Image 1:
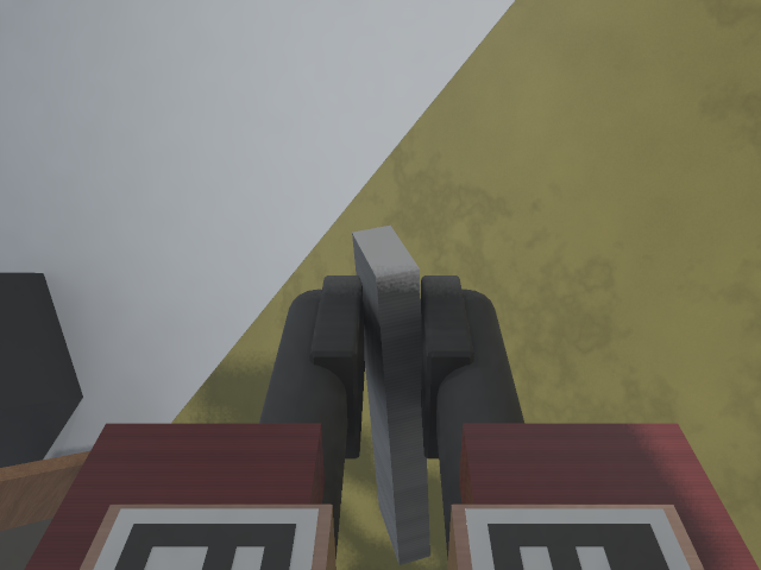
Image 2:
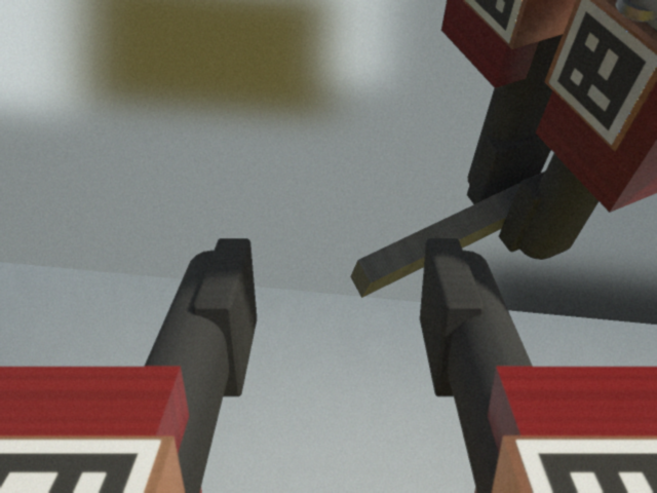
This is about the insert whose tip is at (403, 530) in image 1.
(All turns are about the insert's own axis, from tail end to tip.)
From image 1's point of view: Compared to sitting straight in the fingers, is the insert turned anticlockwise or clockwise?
Anticlockwise
